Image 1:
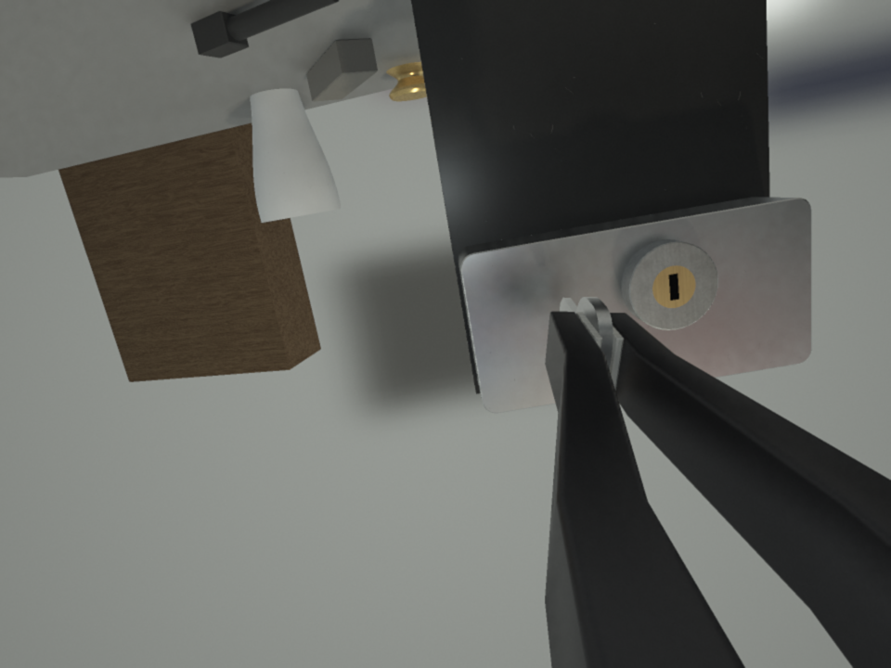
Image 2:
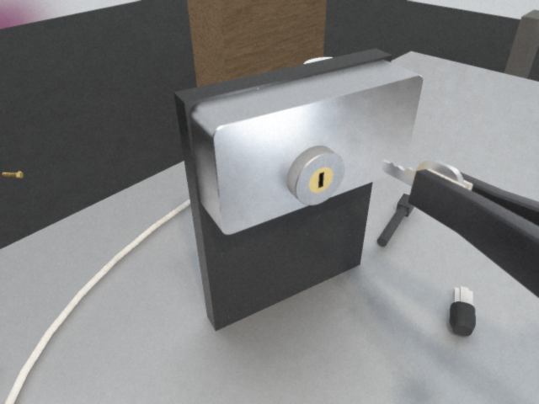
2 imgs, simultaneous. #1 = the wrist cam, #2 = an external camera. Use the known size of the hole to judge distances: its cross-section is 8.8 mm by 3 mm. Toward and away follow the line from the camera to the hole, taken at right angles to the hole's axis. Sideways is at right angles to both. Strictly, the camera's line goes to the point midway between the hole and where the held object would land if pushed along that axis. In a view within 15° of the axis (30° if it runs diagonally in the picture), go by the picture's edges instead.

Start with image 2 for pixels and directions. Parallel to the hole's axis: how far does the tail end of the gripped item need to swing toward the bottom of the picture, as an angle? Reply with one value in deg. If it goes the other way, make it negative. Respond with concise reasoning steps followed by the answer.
Tip at (382, 162)
10 mm back along its center line: (396, 169)
If it were straight, that would be at (396, 171)
The difference has a component of 1.9 px toward the top of the picture
At about 2.04 px/mm, that's 1.9 / 2.04 = 0.9 mm
Its tail end leans asin(0.9 / 10) = 5° that way, so its tip points toward the bottom of the picture
So: 5

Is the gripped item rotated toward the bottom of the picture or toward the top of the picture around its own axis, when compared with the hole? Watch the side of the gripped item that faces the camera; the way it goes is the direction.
up

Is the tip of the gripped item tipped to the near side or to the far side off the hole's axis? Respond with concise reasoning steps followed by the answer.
Tip at (382, 162)
10 mm back along its center line: (396, 169)
If it were straight, that would be at (396, 171)
The difference has a component of 0.6 px to the near side
At about 1.16 px/mm, that's 0.6 / 1.16 = 0.5 mm
Its tail end leans asin(0.5 / 10) = 3° that way, so its tip points to the far side
So: far side

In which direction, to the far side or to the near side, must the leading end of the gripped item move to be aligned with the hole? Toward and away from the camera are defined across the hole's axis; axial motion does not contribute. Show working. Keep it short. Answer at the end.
Image 2: tip at (382, 162), hole at (321, 180)
Image 1: tip at (563, 306), hole at (674, 287)
Let g be the gap along the axis, d the offset away from image 2's camera, and s the offset downward in image 2
s ≈ -25.4 mm
In image 2 it looks 18.3 mm out along the axis: 0.75 g + 0.66 d + 0.05 s = 18.3
In image 1 it looks -27.8 mm out along the axis: 0.43 g - 0.88 d + 0.19 s = -27.8
Solving: g = 2.2 mm, d = 27.2 mm
So: near side
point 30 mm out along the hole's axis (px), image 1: (719, 305)
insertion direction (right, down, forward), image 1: [-0.01, -0.25, 0.97]
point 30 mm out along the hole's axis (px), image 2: (360, 212)
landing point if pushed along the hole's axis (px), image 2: (379, 159)
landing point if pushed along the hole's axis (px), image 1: (561, 305)

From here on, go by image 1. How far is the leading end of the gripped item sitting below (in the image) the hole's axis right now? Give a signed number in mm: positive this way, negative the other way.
23.3

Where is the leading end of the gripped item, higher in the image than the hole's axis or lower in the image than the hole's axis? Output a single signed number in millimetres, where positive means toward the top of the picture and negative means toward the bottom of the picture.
-23.3

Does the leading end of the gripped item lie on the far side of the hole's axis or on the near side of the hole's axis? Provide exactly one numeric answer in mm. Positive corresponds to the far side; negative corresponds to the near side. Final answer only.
-28.9

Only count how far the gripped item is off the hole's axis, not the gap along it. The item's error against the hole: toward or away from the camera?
Toward
